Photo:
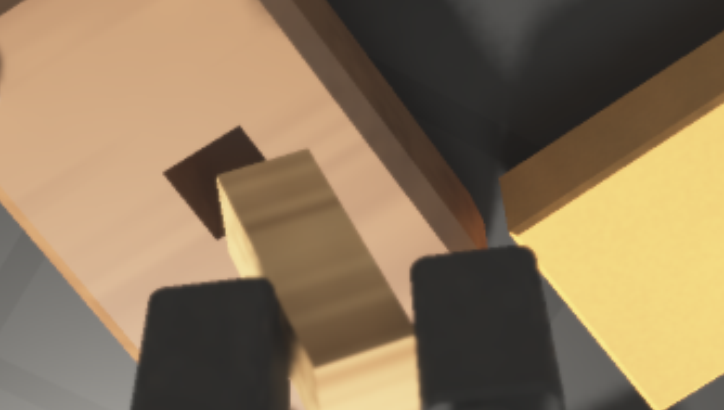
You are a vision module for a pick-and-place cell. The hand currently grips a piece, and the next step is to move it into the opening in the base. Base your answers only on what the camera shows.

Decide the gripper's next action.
Tilt the piece's tail end 20° to the left and 4° toward the viewer, pivoting on its tip. Turn it 27° anticlockwise, as seen from its tail end. Move the piece 3.6 mm to the left and 4.7 mm away from the viewer. Then guide it straight in.

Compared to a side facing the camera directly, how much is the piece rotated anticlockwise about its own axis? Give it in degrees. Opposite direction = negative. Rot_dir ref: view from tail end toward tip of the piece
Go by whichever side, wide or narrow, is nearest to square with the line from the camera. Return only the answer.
-15

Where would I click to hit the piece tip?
(268, 200)

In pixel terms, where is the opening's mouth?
(228, 183)

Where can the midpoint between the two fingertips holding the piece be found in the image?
(349, 326)

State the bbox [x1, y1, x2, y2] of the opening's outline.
[161, 124, 293, 240]

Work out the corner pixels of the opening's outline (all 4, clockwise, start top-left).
(161, 172), (239, 124), (293, 194), (216, 240)

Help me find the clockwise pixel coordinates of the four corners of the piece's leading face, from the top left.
(216, 175), (308, 147), (318, 223), (228, 251)

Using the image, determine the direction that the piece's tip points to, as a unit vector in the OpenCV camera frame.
[-0.36, -0.42, 0.83]

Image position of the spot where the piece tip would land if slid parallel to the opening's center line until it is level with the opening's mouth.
(272, 140)
